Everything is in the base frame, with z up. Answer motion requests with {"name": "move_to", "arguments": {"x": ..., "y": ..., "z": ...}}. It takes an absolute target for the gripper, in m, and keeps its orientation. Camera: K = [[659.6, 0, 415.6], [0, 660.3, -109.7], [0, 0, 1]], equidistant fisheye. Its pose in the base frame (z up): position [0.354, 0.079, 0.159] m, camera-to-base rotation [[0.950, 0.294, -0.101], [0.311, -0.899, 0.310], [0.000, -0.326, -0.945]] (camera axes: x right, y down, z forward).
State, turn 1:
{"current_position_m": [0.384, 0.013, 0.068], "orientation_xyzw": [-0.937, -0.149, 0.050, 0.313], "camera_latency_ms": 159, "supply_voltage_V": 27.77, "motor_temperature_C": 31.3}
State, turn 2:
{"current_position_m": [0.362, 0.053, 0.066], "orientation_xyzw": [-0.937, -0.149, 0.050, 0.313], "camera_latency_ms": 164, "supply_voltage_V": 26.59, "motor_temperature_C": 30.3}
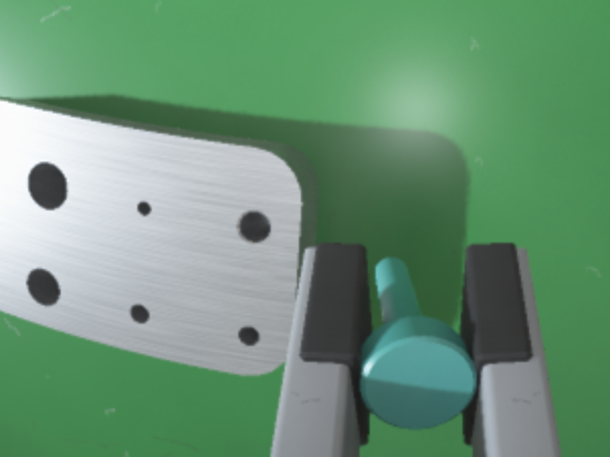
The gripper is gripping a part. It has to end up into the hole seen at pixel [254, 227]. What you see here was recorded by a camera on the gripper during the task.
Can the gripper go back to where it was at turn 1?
{"name": "move_to", "arguments": {"x": 0.384, "y": 0.013, "z": 0.068}}
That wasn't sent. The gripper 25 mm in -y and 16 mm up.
{"name": "move_to", "arguments": {"x": 0.362, "y": 0.028, "z": 0.082}}
